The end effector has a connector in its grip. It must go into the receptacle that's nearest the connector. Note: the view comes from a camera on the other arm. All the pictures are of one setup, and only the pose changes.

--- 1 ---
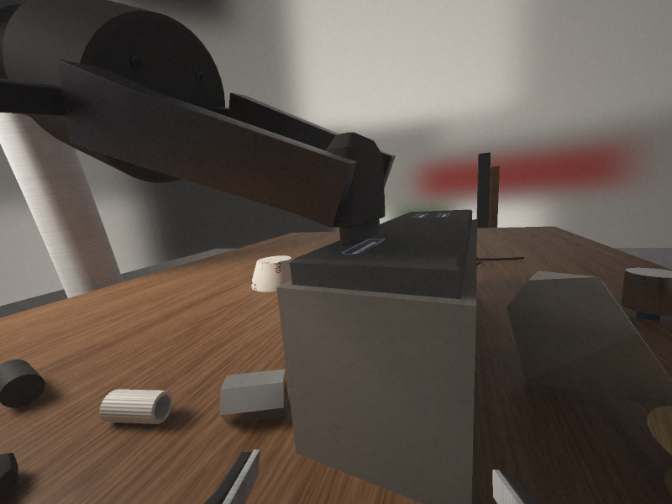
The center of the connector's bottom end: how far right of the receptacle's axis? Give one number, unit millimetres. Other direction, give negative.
-1

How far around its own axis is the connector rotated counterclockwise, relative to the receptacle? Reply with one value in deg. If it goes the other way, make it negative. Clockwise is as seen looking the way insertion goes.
0

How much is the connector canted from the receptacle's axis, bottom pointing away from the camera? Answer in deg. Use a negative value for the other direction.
0

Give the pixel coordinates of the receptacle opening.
(365, 245)

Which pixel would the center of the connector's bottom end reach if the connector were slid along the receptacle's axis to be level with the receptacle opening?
(362, 247)

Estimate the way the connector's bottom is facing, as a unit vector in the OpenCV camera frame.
[0.07, 0.98, 0.19]

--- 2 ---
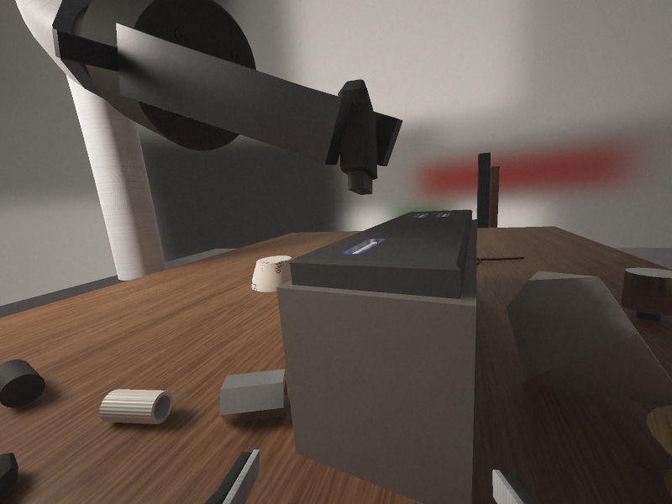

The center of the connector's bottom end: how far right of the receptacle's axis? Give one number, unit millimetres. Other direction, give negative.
0

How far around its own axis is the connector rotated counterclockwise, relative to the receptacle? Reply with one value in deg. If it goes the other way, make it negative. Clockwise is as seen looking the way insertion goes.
+13

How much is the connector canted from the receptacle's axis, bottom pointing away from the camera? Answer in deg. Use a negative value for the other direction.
-4

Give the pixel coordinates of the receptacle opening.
(365, 245)

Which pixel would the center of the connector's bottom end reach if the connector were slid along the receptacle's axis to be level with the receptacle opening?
(364, 244)

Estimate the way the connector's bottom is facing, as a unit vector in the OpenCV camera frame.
[0.04, 0.99, 0.13]

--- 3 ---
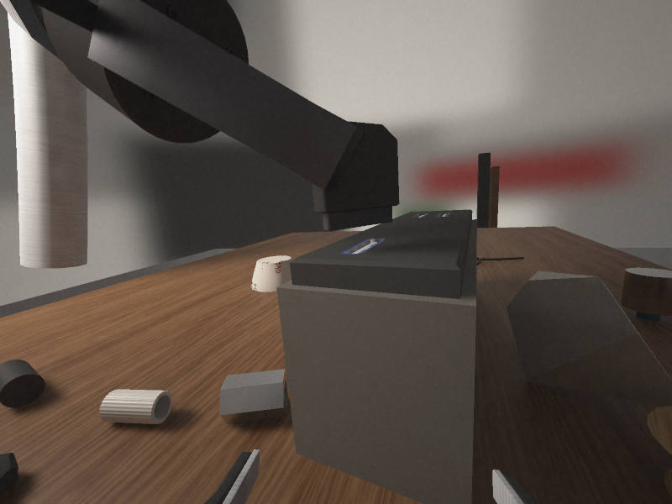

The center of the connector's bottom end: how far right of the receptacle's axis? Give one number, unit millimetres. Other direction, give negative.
-2

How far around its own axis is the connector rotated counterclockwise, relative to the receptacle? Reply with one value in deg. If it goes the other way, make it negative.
-31

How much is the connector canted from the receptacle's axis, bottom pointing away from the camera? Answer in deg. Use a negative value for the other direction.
0

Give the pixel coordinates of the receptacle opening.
(365, 245)

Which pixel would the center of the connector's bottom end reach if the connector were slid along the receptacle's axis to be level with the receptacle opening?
(361, 247)

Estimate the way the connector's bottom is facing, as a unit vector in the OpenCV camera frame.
[0.07, 0.98, 0.19]

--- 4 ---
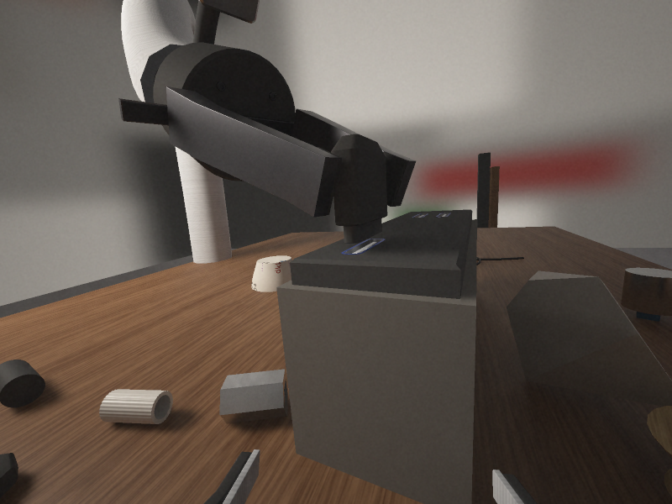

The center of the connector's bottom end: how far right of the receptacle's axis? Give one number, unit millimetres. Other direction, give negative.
0

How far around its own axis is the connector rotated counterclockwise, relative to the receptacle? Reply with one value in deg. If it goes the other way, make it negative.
0

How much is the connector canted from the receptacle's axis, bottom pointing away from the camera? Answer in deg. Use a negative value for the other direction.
0

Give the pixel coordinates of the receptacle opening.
(365, 245)

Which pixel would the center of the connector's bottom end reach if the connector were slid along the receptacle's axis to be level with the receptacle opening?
(365, 245)

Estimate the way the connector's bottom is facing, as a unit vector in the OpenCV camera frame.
[0.07, 0.98, 0.20]
